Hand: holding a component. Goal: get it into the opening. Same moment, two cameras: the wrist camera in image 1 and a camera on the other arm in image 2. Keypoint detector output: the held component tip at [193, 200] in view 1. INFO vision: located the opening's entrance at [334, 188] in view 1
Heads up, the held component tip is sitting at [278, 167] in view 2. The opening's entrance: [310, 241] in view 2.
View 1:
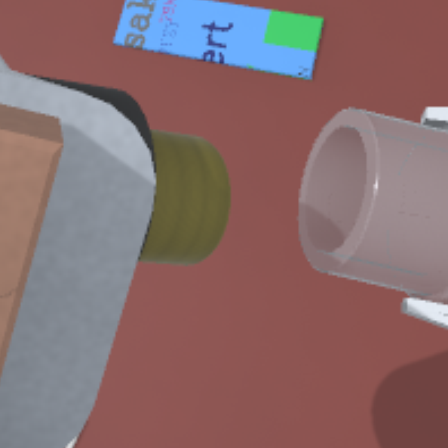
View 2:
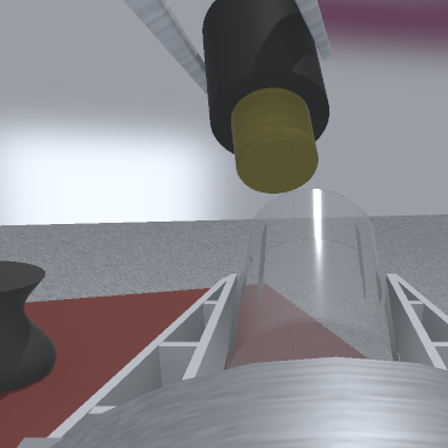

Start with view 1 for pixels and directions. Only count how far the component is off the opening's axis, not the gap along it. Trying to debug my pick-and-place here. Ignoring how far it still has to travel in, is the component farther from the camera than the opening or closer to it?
Closer
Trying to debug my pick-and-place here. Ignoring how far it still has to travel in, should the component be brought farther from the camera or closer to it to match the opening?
Farther
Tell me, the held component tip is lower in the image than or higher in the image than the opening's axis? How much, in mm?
9.7 mm lower
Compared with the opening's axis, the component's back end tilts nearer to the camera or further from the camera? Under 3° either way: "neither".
Nearer
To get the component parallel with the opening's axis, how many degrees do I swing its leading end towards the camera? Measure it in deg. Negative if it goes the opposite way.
18
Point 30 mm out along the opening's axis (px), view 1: [207, 158]
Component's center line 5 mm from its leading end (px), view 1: [174, 198]
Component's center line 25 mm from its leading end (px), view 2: [269, 114]
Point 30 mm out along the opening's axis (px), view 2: [309, 186]
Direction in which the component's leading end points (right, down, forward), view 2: [0.14, 0.86, -0.50]
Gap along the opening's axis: 33.1 mm
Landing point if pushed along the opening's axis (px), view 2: [274, 228]
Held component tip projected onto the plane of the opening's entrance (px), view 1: [338, 234]
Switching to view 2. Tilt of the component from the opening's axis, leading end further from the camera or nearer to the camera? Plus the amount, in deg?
17° further
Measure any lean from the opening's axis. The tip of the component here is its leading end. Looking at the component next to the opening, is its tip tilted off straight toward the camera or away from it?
Its tip is tilted off away from the camera.
